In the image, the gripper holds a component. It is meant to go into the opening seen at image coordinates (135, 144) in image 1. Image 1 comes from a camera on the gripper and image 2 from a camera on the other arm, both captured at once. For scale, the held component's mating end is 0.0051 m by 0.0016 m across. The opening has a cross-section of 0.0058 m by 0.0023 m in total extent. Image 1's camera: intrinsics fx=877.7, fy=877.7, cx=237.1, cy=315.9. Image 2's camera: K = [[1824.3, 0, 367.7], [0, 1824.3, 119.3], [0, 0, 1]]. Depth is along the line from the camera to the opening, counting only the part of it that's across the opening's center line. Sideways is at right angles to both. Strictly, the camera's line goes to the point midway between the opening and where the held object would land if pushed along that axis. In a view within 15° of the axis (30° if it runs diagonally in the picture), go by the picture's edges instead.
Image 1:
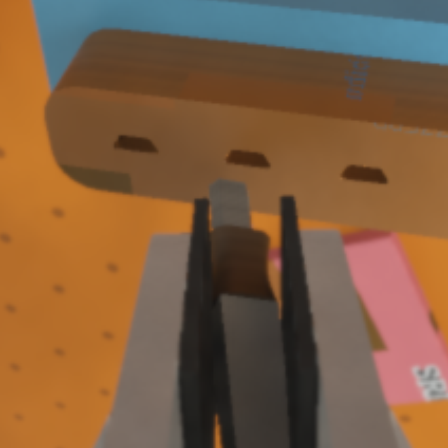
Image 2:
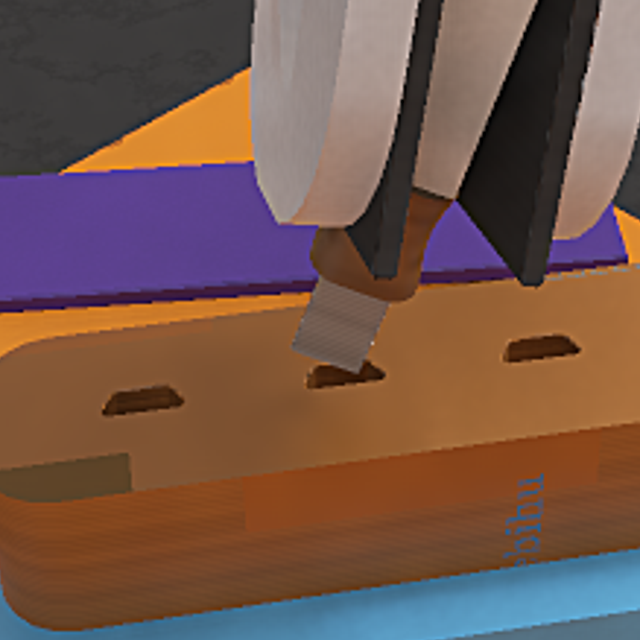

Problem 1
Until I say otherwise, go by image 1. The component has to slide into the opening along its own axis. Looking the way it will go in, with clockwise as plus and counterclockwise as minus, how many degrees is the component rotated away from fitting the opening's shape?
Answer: +20°
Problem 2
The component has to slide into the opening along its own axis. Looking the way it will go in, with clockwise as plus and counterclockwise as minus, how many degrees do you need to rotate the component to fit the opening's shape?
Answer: -20°
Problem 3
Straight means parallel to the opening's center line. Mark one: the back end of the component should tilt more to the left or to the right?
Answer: left
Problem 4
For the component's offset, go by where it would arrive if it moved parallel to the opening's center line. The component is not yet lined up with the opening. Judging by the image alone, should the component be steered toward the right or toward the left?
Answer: Toward the left
